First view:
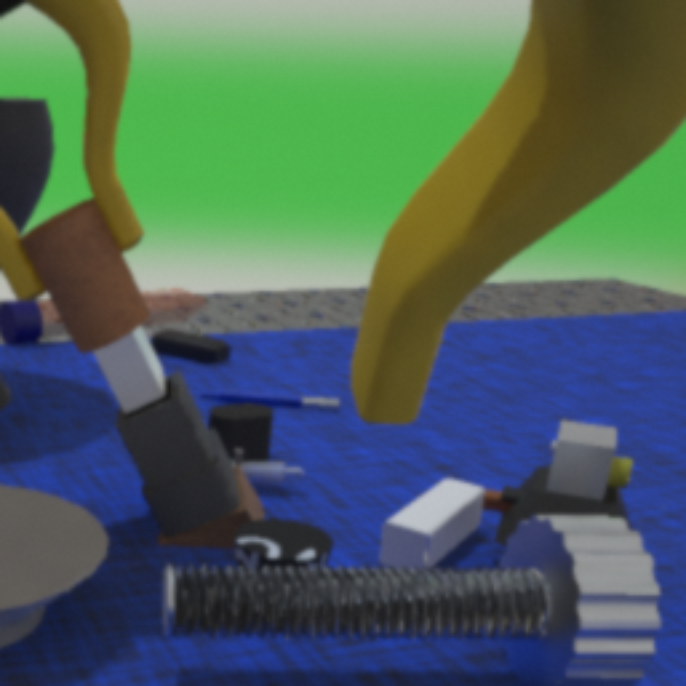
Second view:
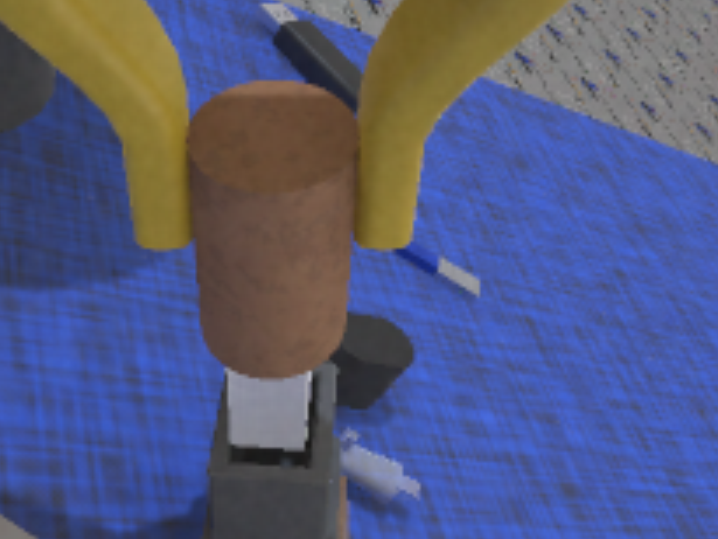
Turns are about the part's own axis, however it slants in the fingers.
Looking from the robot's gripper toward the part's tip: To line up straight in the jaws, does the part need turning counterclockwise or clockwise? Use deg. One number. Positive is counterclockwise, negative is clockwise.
5
